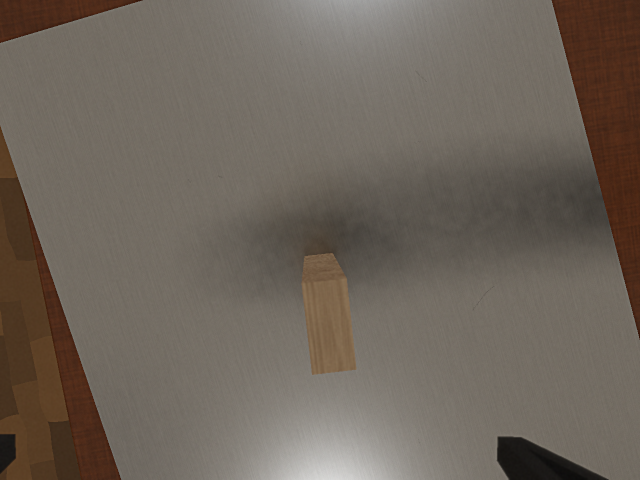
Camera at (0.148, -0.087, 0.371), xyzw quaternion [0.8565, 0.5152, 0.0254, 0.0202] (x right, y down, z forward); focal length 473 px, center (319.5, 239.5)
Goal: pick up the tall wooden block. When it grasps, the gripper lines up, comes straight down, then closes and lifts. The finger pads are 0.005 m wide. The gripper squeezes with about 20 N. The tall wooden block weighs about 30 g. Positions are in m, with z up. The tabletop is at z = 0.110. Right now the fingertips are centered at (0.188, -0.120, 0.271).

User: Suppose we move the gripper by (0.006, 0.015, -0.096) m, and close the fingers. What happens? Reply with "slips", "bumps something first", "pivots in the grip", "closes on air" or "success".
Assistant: success

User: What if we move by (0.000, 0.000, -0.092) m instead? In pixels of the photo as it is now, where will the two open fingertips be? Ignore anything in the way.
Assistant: (155, 334) and (408, 336)

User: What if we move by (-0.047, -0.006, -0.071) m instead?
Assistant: (57, 244) and (347, 248)

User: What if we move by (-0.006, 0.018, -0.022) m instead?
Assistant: (115, 351) and (514, 354)
